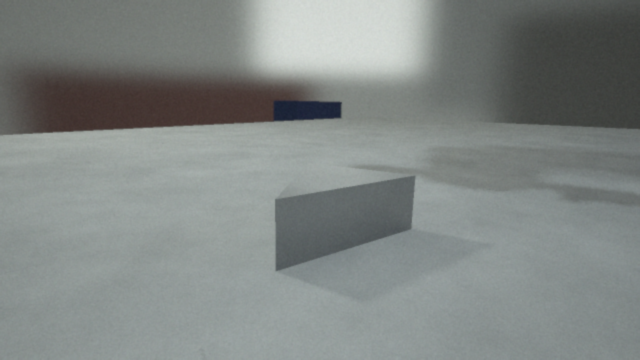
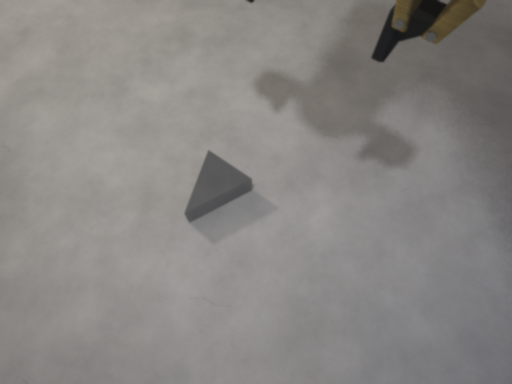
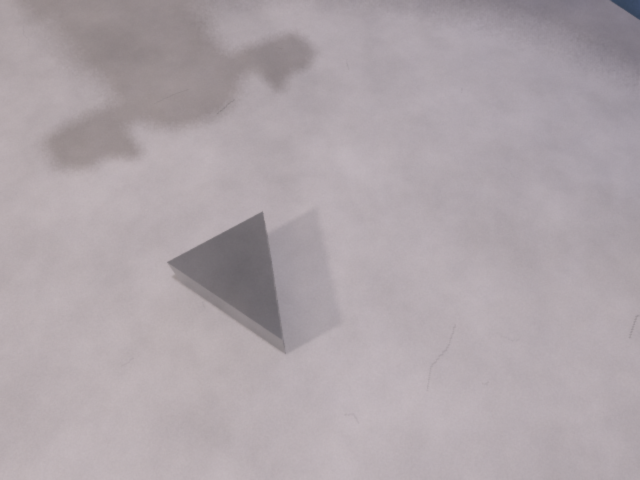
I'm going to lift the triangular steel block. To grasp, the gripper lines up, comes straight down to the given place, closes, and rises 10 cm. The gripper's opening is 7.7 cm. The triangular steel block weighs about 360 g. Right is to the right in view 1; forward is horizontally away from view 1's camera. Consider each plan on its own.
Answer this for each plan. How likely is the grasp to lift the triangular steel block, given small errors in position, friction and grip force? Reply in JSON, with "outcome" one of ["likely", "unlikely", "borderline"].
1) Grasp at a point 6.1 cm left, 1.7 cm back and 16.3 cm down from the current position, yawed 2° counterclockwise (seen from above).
{"outcome": "likely"}
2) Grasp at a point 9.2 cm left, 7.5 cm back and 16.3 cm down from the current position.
{"outcome": "borderline"}
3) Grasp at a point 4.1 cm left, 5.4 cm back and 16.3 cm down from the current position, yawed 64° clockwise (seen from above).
{"outcome": "unlikely"}
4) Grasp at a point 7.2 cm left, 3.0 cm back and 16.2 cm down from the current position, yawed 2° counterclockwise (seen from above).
{"outcome": "likely"}
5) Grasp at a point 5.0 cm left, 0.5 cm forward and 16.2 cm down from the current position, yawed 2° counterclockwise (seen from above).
{"outcome": "unlikely"}
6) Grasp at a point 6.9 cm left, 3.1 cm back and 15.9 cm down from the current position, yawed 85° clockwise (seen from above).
{"outcome": "unlikely"}
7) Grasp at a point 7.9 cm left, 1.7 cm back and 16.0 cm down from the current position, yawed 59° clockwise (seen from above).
{"outcome": "unlikely"}
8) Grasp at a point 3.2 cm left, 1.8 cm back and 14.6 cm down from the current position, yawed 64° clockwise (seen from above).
{"outcome": "unlikely"}
